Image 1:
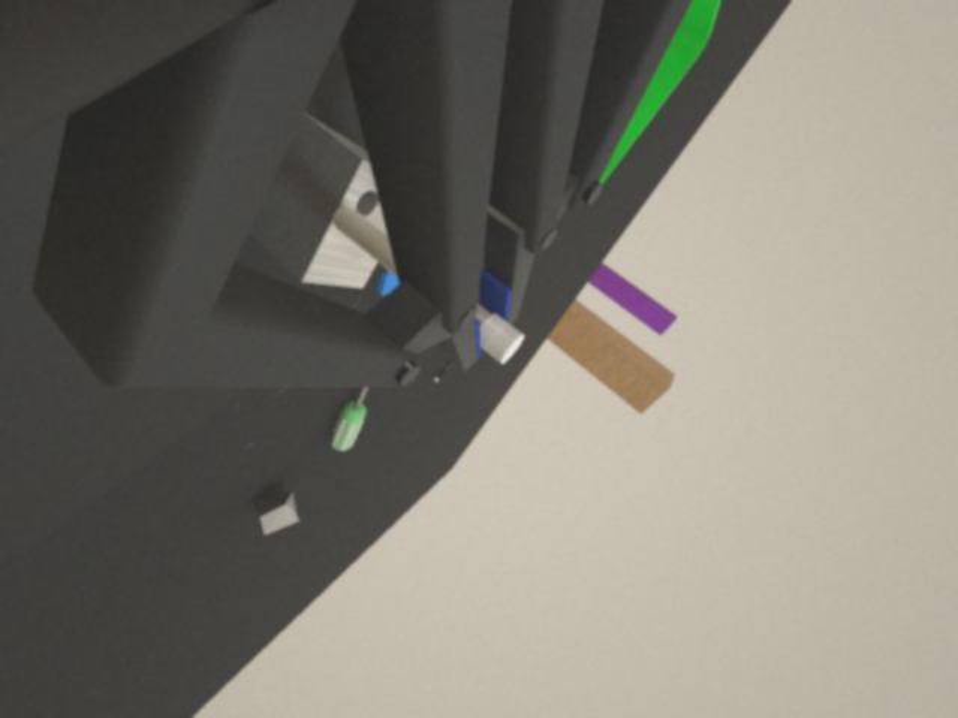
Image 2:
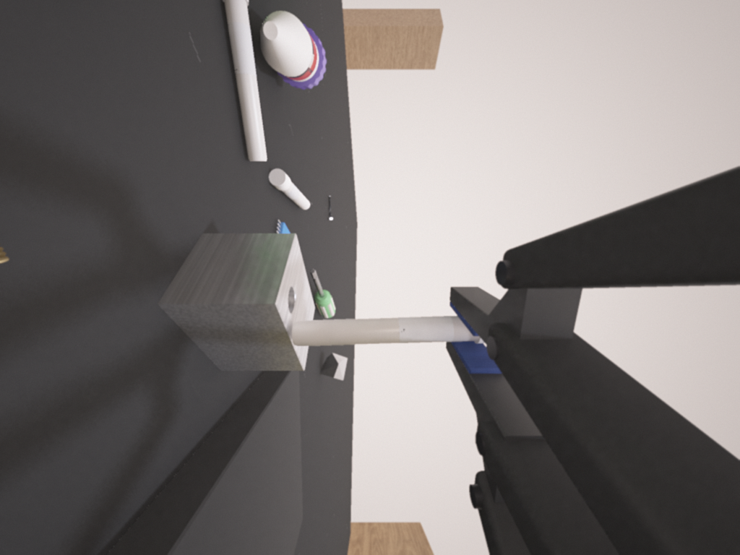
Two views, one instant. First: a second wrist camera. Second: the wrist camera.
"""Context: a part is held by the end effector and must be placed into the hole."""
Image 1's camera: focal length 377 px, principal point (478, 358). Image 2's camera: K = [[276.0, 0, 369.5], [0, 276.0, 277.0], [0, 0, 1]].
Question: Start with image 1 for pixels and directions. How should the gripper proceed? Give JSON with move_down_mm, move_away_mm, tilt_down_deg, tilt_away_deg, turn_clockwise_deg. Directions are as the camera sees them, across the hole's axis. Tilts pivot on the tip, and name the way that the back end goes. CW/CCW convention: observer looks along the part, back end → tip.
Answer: {"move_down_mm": -8.4, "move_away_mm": 6.9, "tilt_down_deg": 2, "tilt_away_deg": 0, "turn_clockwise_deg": 0}
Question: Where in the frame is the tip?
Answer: (342, 217)
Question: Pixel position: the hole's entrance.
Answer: (368, 204)
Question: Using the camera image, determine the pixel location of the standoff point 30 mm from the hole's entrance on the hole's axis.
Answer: (433, 257)
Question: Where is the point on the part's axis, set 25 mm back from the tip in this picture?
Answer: (400, 261)
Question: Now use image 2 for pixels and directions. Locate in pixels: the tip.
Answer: (295, 333)
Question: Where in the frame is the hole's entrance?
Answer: (292, 299)
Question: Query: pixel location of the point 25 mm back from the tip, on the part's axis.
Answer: (372, 331)
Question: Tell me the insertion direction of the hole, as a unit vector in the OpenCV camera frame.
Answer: [-1.00, 0.00, 0.00]
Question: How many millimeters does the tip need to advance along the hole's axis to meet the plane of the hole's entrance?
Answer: 1.2 mm
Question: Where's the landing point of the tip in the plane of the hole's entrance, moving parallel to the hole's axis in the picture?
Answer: (291, 333)
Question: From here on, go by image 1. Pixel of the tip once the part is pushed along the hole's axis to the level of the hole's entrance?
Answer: (340, 215)
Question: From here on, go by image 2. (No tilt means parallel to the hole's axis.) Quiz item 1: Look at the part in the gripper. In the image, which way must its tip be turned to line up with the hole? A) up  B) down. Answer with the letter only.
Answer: A
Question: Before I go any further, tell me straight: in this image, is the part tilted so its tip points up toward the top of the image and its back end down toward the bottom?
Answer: No
